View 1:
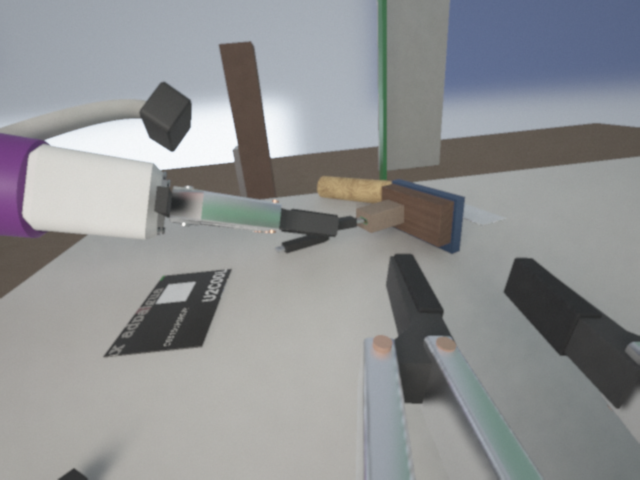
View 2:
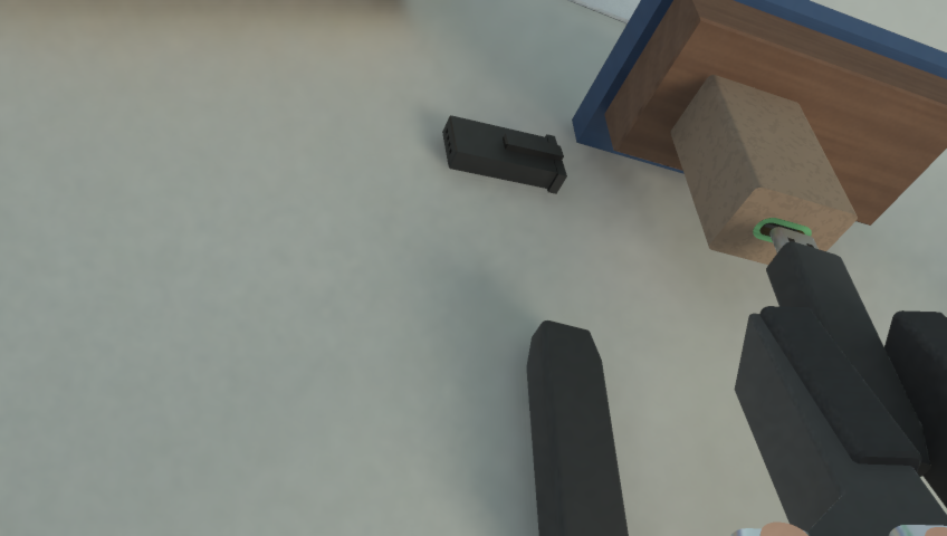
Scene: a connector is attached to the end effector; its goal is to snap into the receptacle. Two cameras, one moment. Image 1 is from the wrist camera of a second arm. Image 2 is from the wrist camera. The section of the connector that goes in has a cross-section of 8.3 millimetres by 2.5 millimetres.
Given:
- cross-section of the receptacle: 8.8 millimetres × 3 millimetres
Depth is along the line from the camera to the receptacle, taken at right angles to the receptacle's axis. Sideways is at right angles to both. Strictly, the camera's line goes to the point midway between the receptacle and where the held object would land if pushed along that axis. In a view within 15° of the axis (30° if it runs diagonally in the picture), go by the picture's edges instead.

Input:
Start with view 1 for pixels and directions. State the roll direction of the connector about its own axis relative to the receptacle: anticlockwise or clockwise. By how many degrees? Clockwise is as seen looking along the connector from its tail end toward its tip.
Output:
2° anticlockwise
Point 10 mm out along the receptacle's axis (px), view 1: (353, 223)
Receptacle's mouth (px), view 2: (782, 232)
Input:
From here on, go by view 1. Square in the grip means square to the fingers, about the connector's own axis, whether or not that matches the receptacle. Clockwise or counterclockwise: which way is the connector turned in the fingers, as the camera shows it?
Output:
clockwise
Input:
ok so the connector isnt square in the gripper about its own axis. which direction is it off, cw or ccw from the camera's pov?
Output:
cw
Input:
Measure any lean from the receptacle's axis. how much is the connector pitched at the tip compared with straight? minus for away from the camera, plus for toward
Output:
+3°
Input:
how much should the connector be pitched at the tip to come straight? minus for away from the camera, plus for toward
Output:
-3°
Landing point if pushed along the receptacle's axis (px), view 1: (363, 219)
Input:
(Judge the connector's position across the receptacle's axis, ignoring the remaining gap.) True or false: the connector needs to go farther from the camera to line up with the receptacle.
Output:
True
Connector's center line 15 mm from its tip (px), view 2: (816, 295)
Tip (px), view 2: (791, 236)
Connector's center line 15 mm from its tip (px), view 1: (344, 222)
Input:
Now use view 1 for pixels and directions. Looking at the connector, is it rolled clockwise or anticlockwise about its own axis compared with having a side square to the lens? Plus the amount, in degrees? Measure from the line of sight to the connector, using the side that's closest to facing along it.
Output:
Unclear from this view: somewhere between 33° clockwise and 9° anticlockwise. A closer look or another angle would help.
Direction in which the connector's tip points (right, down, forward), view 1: [0.92, -0.17, 0.35]
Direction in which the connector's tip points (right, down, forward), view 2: [0.01, -0.66, 0.76]
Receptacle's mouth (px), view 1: (363, 220)
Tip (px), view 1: (361, 219)
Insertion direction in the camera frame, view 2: [-0.05, -0.73, 0.68]
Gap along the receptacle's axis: 2 mm
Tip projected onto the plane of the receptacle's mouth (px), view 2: (788, 228)
